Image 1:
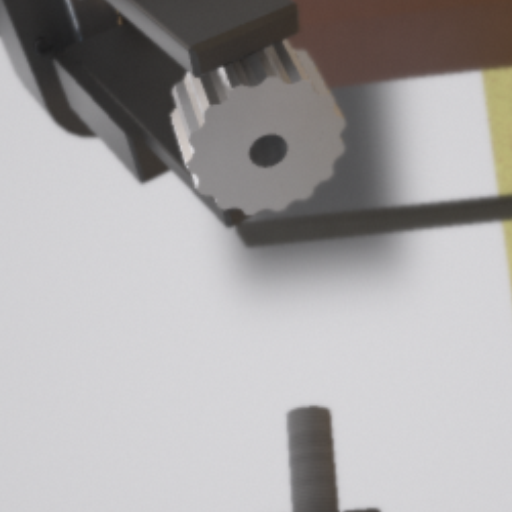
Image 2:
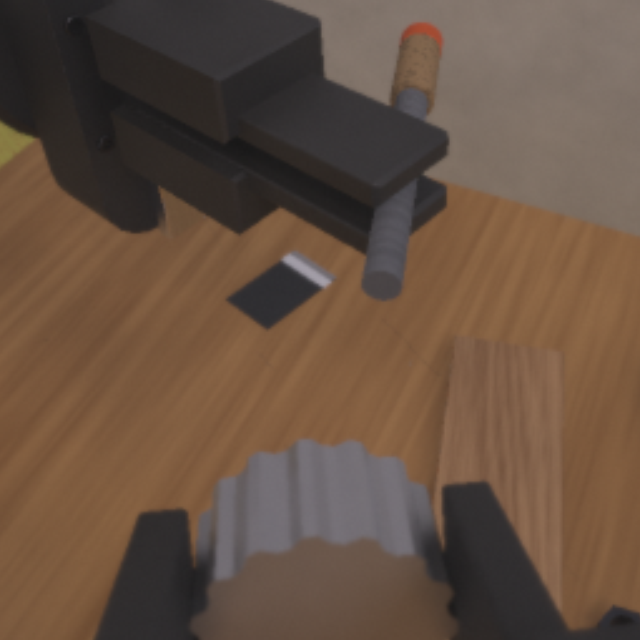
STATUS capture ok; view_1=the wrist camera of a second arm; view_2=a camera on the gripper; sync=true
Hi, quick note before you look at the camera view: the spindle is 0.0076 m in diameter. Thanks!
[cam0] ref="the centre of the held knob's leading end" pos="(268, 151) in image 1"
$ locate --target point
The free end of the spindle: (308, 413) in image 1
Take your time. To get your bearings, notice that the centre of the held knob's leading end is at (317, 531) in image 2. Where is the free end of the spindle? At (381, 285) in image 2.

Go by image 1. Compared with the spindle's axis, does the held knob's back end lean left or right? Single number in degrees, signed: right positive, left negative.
-13.2
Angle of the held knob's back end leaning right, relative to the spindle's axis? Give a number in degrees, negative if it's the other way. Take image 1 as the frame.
-13.2
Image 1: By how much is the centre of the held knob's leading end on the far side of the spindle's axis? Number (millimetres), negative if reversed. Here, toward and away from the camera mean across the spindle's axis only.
-3
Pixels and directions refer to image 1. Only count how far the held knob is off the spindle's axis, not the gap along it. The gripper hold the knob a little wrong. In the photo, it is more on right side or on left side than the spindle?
Left side
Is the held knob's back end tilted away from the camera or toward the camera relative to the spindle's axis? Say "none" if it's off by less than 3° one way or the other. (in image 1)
Away
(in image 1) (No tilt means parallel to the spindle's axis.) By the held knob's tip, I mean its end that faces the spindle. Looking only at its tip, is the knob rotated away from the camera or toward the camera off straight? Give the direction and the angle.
Toward the camera, 14.3°
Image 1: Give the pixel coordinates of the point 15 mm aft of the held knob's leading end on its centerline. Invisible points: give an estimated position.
(249, 108)
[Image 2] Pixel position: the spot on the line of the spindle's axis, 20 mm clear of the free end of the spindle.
(368, 368)
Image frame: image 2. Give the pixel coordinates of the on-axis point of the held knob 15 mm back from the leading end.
(324, 623)
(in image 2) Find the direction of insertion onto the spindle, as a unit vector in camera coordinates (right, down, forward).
[0.15, -0.66, 0.74]
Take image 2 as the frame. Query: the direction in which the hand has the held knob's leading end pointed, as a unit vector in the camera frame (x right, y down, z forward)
[-0.07, -0.46, 0.88]
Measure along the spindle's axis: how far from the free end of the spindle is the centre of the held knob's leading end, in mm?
53 mm
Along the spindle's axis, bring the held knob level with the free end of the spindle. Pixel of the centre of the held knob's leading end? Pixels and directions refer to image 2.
(366, 268)
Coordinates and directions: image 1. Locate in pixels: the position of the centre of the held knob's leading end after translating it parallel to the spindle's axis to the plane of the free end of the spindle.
(283, 410)
